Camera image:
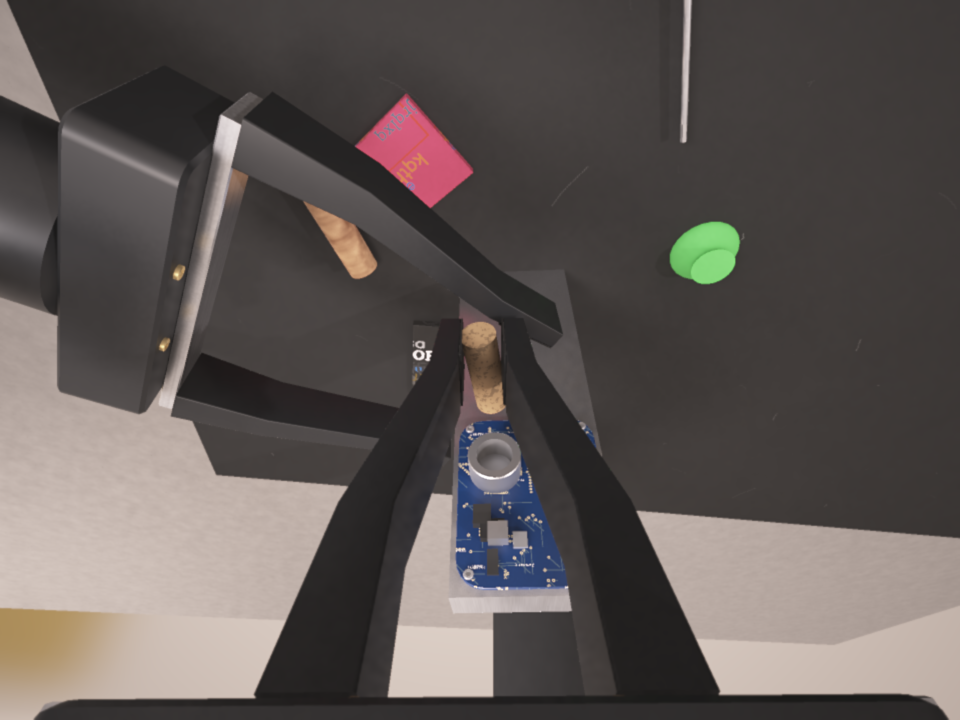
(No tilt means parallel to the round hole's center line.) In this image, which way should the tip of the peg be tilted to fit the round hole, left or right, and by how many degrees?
Left, 6 degrees

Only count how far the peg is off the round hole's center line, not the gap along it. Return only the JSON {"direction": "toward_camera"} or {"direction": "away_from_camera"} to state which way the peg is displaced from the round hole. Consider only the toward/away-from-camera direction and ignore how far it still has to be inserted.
{"direction": "away_from_camera"}
